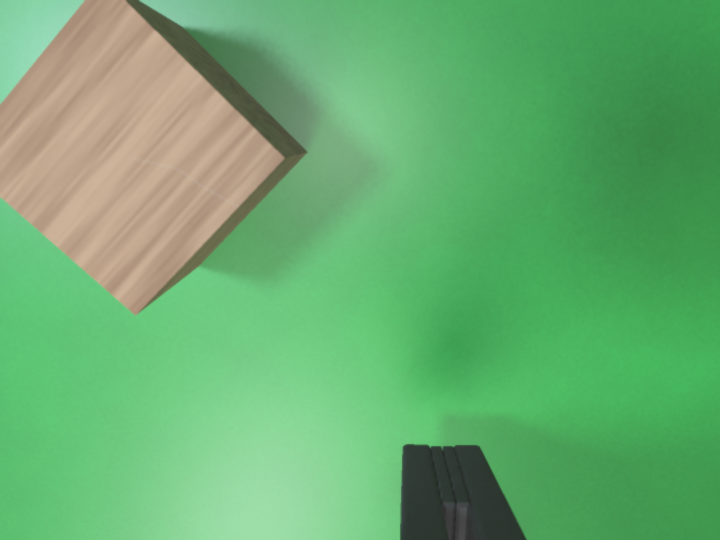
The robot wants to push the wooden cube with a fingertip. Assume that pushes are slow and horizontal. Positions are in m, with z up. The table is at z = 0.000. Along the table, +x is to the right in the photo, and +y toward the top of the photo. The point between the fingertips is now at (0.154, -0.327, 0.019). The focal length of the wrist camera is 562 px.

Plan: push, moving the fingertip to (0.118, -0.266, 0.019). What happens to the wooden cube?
It slides, and turns counterclockwise by about 30° (seen from above).
